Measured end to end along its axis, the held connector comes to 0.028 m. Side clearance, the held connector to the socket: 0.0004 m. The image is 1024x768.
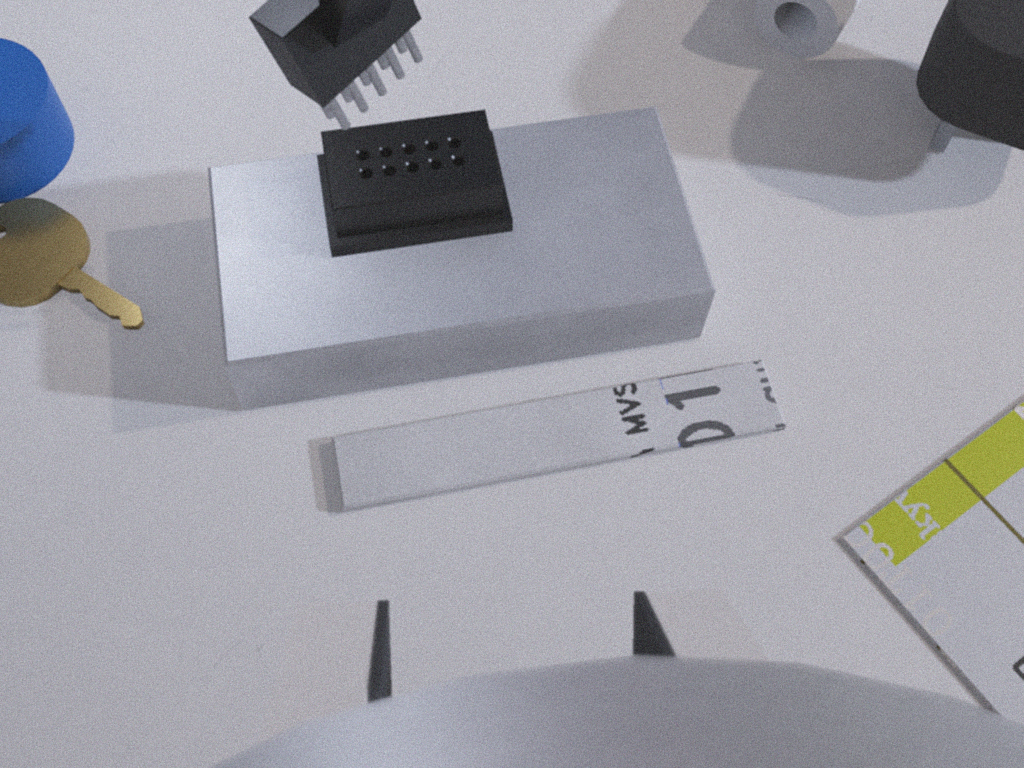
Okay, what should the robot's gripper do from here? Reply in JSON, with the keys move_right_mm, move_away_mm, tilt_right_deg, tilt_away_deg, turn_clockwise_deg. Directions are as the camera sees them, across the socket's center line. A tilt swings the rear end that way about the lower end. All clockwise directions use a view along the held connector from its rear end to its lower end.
{"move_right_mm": 5.8, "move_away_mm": -0.4, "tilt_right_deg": 16, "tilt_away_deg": -5, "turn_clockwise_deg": 34}

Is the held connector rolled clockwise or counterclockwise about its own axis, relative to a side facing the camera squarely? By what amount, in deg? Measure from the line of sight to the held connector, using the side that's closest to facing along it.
21° counterclockwise
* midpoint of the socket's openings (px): (410, 157)
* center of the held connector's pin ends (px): (374, 87)
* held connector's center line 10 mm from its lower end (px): (355, 51)
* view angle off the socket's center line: 39°
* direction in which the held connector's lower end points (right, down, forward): [0.27, 0.48, 0.83]
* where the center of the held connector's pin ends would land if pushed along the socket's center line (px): (383, 158)
